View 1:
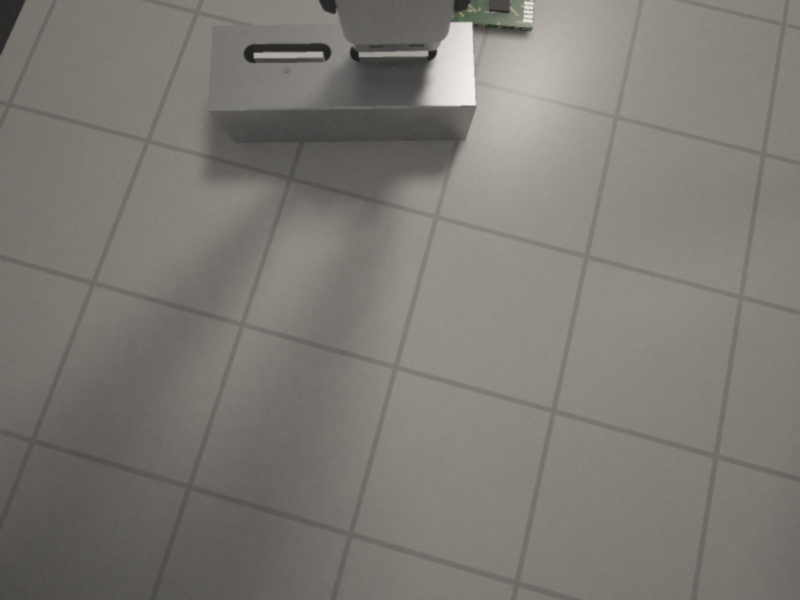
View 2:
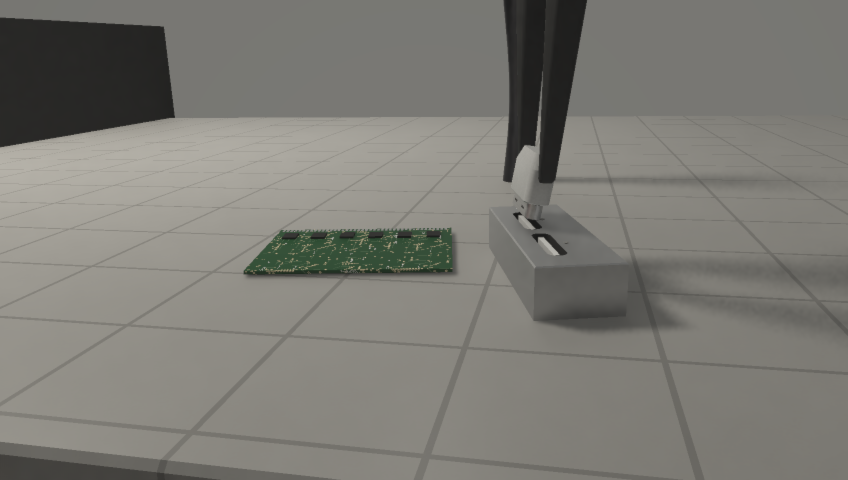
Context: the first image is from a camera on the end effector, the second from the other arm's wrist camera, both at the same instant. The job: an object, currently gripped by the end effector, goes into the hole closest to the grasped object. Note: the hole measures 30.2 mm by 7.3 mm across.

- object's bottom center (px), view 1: (396, 41)
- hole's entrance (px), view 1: (393, 51)
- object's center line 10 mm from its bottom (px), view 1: (395, 18)
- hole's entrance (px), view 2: (526, 220)
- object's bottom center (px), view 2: (525, 211)
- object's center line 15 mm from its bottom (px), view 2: (533, 176)
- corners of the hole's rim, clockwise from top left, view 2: (511, 212), (527, 211), (544, 228), (526, 229)
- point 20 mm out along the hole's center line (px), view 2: (527, 173)
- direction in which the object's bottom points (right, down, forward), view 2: [-0.17, 0.95, 0.27]
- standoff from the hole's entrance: 4 mm
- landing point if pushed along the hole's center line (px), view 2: (525, 219)
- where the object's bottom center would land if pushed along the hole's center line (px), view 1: (396, 50)

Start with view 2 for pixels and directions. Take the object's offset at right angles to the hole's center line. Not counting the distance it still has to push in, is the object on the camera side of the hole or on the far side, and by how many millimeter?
On the far side, 1 mm.

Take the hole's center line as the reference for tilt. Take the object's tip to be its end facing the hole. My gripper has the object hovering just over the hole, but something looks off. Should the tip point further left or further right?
Further right.

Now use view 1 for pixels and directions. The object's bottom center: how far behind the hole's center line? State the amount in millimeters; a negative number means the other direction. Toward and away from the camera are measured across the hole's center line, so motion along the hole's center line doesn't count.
0

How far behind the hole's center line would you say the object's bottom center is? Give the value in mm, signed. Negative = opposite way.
0

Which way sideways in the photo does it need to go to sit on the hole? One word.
left

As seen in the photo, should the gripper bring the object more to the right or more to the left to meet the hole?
It should bring it more to the left.

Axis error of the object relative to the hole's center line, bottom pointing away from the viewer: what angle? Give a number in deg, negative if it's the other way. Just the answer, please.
10.8

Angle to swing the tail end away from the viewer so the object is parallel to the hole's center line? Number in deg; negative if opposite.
10.8
